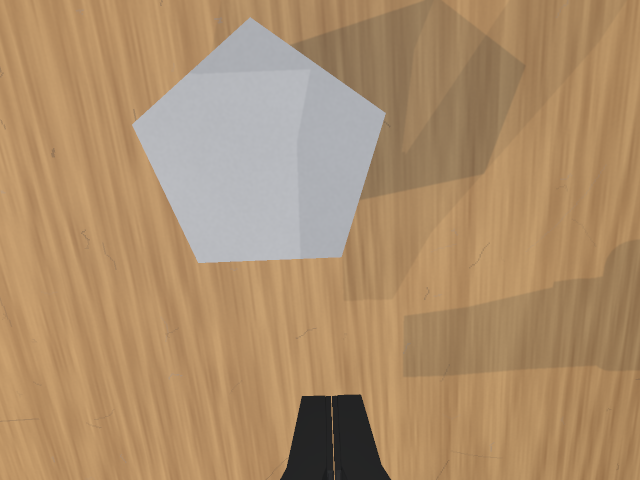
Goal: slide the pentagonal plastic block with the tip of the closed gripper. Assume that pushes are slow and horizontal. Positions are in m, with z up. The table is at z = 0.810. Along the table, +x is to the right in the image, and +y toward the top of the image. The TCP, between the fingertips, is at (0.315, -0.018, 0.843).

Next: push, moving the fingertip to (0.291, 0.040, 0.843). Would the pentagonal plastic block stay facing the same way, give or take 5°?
No.
